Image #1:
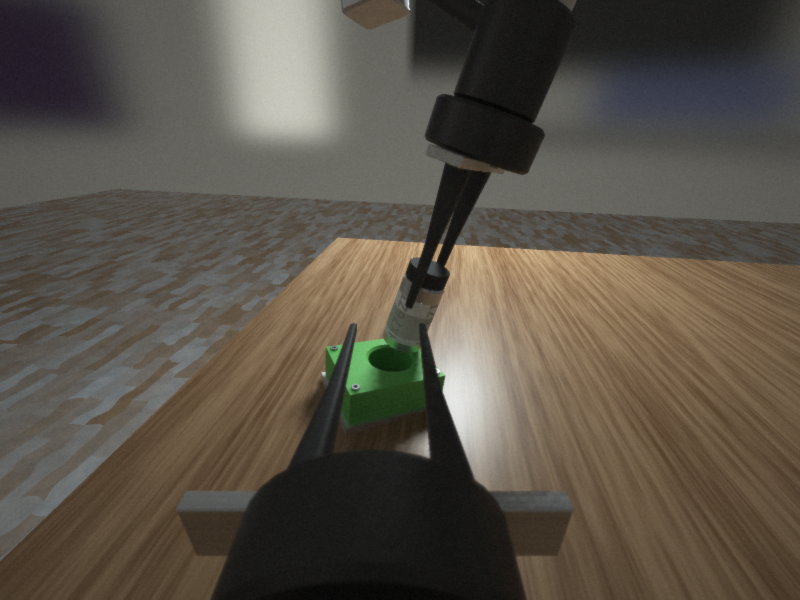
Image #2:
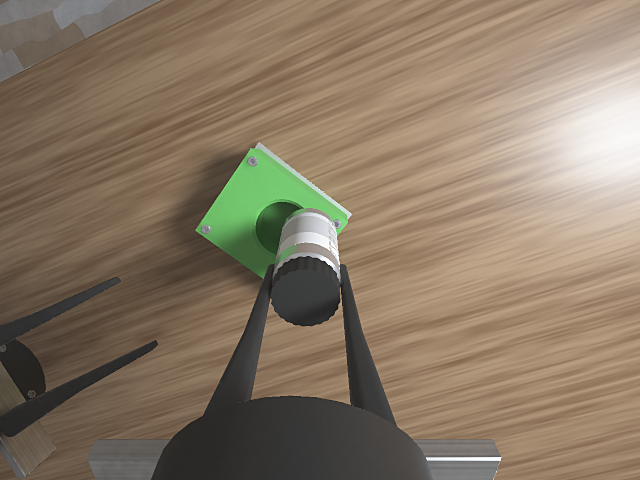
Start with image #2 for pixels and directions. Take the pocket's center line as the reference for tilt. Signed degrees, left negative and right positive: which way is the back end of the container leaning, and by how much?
+2°

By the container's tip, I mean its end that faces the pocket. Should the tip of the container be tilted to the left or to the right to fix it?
The tip should be tilted to the right.

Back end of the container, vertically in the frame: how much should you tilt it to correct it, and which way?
13°, up

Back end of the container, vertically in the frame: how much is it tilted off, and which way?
13°, down

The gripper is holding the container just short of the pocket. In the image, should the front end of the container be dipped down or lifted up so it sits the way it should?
down

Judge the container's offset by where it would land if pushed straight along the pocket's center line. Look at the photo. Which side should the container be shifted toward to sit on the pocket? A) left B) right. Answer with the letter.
A

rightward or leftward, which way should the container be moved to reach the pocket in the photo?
leftward

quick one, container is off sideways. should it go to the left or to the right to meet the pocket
to the left
